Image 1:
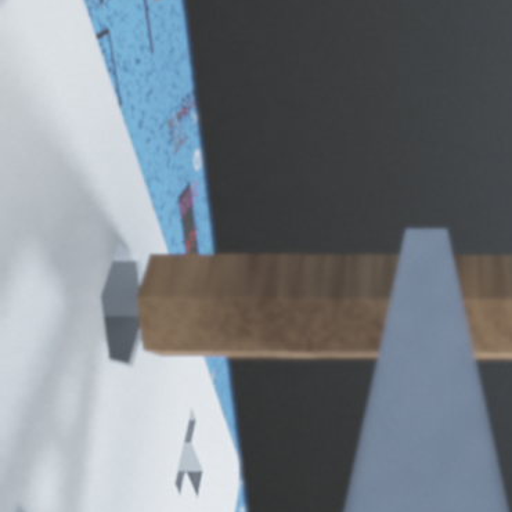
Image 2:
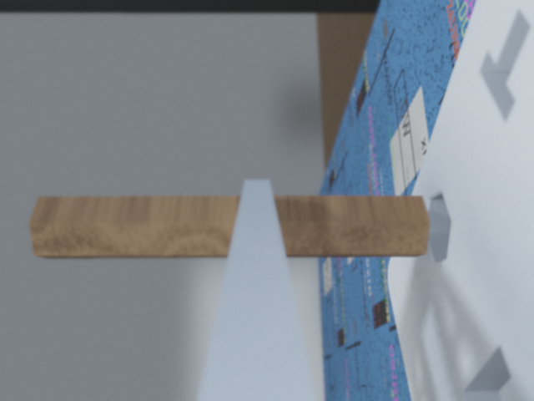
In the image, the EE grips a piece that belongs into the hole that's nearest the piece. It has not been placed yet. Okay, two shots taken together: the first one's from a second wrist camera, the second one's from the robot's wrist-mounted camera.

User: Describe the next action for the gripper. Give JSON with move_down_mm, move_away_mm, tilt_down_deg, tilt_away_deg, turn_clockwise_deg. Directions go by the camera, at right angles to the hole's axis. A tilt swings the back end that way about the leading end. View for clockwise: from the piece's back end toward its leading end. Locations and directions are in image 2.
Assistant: {"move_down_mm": 0.2, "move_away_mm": -0.1, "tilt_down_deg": 0, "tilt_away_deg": 0, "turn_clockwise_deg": 0}

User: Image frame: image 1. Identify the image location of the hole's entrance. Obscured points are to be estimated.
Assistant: [125, 307]

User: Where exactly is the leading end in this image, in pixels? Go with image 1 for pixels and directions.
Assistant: [155, 306]

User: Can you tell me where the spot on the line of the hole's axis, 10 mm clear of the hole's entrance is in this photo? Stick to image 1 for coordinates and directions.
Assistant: [219, 307]

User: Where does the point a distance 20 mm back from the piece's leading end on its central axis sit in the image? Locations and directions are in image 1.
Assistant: [341, 307]

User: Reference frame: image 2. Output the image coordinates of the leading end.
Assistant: [419, 226]

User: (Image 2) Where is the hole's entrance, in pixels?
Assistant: [436, 227]

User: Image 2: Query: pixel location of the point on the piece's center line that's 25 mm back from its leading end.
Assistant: [279, 227]

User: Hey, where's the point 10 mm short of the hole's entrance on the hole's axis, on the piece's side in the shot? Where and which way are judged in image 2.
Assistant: [381, 228]

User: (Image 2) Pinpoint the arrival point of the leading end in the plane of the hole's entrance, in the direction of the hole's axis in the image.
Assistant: [436, 226]

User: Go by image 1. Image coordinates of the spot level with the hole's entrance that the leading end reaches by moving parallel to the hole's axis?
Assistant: [126, 305]
